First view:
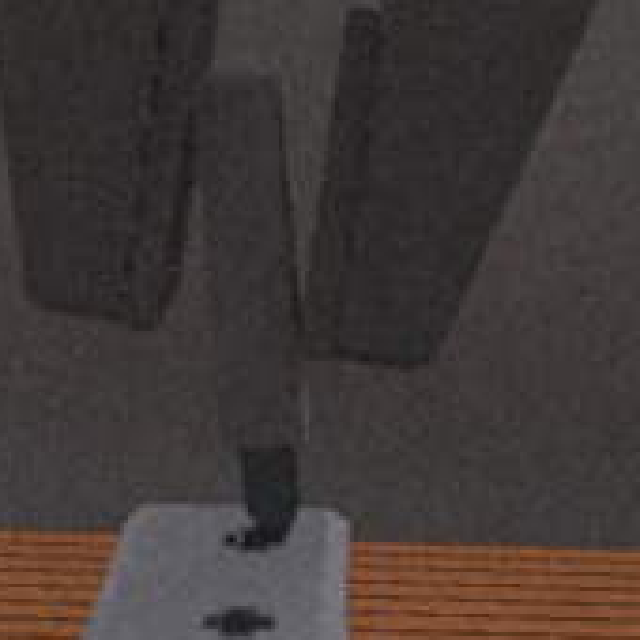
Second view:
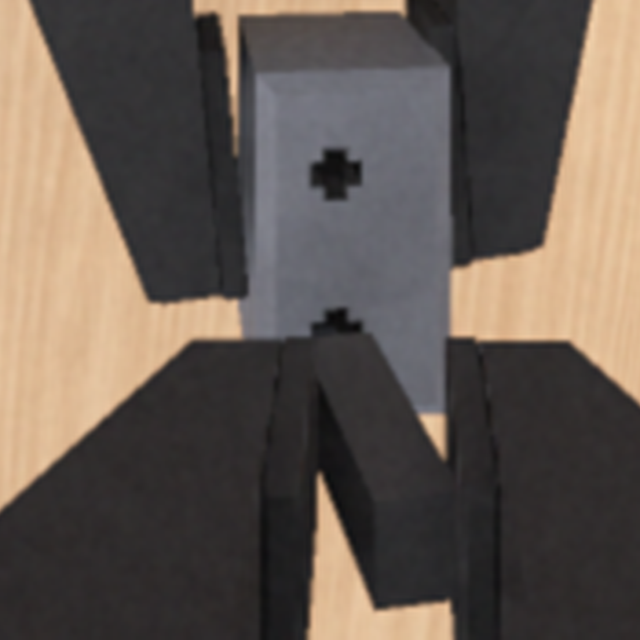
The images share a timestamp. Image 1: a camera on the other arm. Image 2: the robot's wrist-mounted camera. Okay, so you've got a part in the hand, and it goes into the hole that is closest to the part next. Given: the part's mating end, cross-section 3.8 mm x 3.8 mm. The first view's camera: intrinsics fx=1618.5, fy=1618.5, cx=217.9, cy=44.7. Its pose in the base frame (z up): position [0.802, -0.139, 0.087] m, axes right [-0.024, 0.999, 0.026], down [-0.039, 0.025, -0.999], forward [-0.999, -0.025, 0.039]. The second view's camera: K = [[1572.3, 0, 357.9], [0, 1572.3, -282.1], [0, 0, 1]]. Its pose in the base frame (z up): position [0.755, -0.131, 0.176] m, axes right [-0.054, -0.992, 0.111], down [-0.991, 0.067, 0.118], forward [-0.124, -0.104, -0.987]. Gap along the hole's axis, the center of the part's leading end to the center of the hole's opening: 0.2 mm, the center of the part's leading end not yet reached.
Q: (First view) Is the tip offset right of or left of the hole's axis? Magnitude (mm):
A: 2 mm right
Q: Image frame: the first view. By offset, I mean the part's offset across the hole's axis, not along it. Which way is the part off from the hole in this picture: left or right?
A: right
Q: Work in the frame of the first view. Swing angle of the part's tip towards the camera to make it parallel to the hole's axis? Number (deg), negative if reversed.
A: -1
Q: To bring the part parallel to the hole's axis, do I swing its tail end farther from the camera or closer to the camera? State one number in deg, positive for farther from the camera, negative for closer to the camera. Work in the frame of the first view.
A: -1
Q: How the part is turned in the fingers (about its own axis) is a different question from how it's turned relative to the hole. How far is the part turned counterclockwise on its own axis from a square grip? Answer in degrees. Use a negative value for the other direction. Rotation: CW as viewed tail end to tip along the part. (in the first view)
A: 0
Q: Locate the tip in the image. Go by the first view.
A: (276, 535)
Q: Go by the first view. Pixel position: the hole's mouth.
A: (253, 539)
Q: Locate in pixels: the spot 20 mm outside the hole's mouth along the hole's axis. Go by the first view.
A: (252, 247)
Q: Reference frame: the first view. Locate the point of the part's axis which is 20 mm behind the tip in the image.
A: (250, 243)
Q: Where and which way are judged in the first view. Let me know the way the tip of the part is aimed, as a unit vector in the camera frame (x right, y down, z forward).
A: [0.09, 0.99, 0.06]
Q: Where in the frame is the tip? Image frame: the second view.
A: (318, 341)
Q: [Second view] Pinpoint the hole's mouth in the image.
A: (336, 334)
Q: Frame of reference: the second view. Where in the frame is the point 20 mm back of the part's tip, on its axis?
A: (375, 460)
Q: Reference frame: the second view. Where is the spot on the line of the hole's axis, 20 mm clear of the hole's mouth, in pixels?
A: (372, 449)
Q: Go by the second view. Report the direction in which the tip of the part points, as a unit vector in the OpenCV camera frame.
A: [-0.22, -0.01, 0.98]
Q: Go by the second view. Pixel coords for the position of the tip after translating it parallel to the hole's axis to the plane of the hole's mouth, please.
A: (317, 340)
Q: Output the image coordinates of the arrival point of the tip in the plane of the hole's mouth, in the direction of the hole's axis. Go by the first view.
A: (276, 538)
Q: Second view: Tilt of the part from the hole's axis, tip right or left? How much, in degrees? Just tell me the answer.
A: 4 degrees left
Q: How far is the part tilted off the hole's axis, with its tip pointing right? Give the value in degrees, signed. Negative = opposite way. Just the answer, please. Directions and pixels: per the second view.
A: -4
